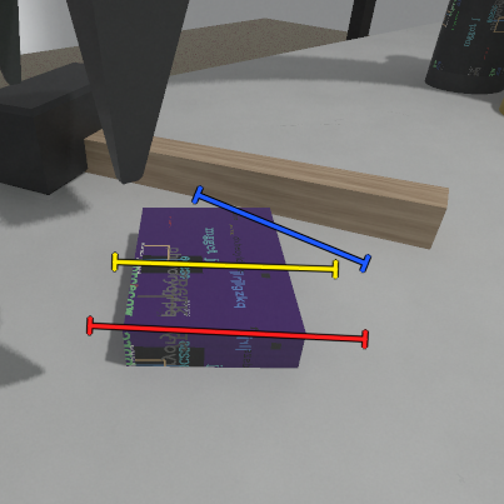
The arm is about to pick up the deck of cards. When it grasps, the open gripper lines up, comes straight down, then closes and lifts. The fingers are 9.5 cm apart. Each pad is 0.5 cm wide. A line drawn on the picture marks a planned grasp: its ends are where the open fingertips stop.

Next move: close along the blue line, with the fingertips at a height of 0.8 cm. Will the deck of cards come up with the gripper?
No
